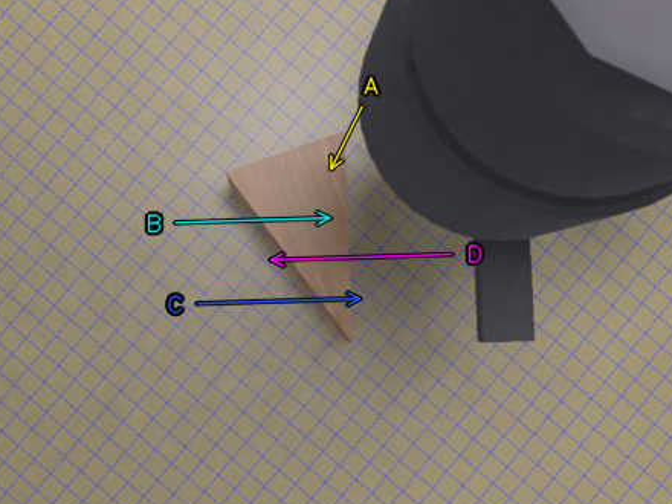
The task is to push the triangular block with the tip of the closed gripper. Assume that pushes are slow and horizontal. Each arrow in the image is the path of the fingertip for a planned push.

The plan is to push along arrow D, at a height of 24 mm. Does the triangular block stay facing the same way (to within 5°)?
No.
